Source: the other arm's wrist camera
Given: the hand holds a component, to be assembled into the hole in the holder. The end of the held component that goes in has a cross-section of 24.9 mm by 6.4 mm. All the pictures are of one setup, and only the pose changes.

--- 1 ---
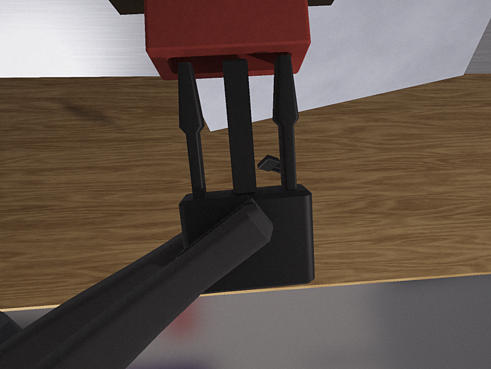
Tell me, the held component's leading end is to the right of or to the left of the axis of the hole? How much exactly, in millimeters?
Right, 0.9 mm

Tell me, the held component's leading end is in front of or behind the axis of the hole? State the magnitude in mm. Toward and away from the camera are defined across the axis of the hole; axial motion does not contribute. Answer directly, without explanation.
In front, 3.3 mm

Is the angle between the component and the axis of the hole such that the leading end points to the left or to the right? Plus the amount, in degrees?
Left, 1 deg

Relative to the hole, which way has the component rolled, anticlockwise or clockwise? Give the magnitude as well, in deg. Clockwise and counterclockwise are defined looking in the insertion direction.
Clockwise, 1 deg

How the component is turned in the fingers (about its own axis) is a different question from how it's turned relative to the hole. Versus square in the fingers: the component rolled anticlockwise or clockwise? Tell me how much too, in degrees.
0 deg
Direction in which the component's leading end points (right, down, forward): [-0.08, -0.98, -0.19]

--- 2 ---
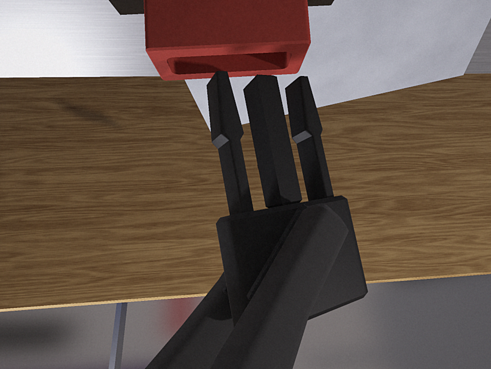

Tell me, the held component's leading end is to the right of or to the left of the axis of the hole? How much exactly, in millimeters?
Right, 6.1 mm

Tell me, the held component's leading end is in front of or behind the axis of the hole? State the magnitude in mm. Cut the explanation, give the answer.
Behind, 0.4 mm

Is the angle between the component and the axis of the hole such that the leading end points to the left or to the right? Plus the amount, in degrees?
Left, 7 deg

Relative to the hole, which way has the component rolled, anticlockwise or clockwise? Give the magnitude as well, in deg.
Clockwise, 25 deg

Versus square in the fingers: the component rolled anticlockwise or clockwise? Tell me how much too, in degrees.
0 deg
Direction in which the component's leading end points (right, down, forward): [-0.18, -0.98, 0.11]

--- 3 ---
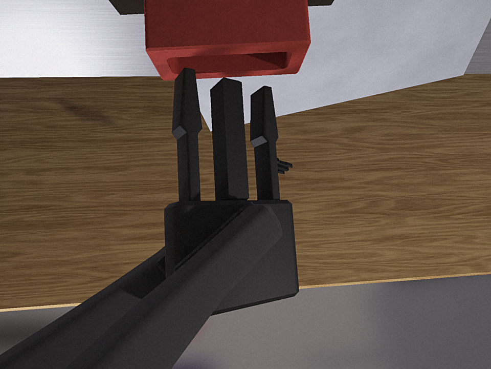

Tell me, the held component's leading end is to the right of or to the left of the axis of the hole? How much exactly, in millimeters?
Left, 1.3 mm

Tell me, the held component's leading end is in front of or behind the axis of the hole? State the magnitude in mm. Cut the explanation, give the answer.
Behind, 4.9 mm

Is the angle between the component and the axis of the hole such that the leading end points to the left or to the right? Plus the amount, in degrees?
0 deg

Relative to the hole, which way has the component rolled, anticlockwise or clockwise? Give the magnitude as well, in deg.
Clockwise, 31 deg

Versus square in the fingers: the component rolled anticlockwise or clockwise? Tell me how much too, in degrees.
0 deg
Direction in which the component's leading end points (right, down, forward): [-0.06, -0.99, 0.13]

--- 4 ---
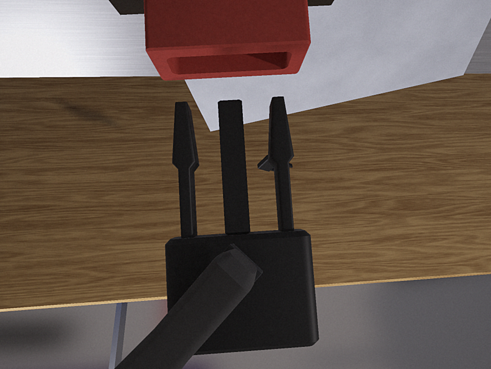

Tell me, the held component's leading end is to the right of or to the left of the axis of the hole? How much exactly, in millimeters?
Left, 0.5 mm

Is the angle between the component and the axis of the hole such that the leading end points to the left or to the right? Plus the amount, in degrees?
0 deg

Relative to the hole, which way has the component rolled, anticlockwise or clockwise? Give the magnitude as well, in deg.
0 deg

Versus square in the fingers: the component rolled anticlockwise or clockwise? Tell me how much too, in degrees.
Clockwise, 12 deg
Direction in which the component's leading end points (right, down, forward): [-0.06, -0.99, 0.09]

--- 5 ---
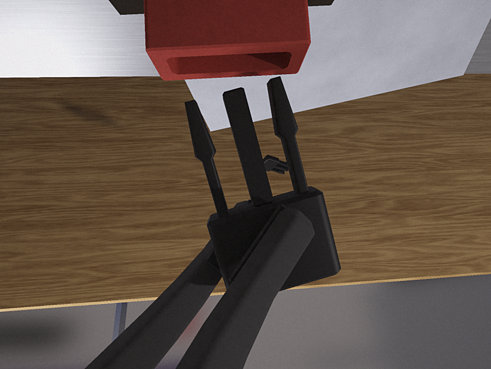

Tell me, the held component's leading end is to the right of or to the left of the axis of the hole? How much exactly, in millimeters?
Right, 0.2 mm

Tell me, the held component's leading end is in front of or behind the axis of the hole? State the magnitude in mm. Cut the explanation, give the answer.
Behind, 5.3 mm

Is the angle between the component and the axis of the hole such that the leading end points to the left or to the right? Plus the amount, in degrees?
Left, 12 deg

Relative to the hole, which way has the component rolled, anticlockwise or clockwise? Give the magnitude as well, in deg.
Clockwise, 1 deg

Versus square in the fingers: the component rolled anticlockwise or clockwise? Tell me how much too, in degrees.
Anticlockwise, 22 deg
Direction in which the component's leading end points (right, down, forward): [-0.27, -0.95, -0.15]
